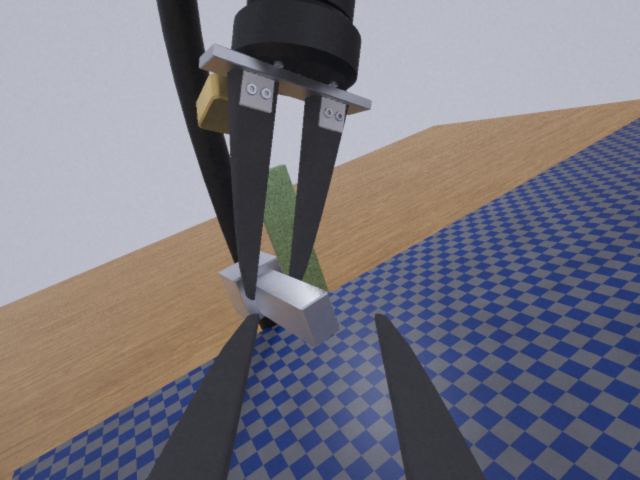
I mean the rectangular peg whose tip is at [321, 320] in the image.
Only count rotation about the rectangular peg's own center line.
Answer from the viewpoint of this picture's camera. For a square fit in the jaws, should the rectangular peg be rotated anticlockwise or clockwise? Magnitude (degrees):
29° clockwise
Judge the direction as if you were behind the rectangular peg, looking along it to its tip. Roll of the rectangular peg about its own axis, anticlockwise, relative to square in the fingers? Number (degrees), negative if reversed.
-29
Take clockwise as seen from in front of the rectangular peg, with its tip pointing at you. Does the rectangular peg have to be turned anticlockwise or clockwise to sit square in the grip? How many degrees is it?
29° clockwise
